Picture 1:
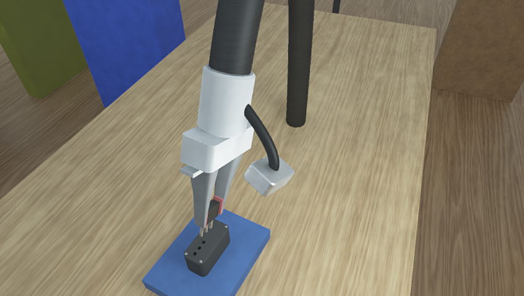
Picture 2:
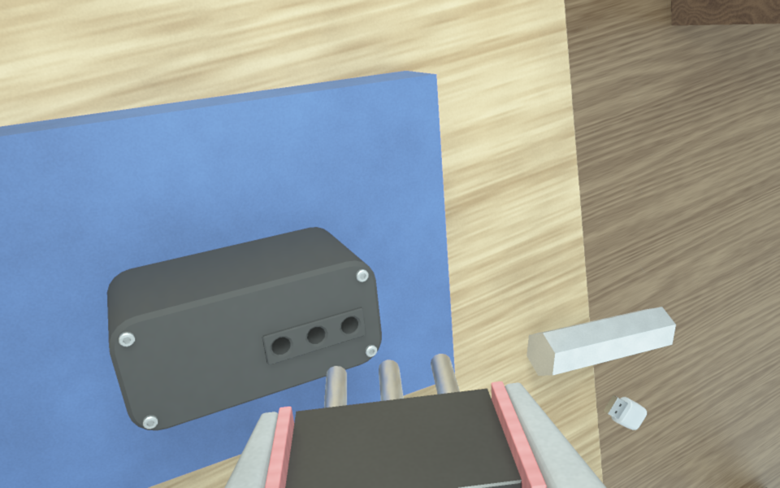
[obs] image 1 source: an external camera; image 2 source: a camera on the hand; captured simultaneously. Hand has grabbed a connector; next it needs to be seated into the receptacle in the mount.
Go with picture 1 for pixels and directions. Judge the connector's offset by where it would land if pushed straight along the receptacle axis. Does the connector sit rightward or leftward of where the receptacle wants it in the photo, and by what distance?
Rightward, 15 mm

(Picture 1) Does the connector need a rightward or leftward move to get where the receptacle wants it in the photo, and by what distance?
Leftward, 15 mm

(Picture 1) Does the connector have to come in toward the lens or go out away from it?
out

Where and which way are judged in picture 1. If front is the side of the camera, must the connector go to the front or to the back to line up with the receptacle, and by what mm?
To the back, 16 mm.

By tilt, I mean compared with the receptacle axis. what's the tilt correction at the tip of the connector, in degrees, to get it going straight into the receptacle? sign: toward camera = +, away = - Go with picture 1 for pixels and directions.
-14°

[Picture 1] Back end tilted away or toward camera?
away

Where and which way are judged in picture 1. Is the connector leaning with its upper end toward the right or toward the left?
Its upper end is leaning toward the right.

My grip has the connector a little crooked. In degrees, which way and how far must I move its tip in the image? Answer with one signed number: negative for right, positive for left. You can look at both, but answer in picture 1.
-16°

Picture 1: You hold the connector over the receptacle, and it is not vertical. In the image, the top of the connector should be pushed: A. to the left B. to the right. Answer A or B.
A
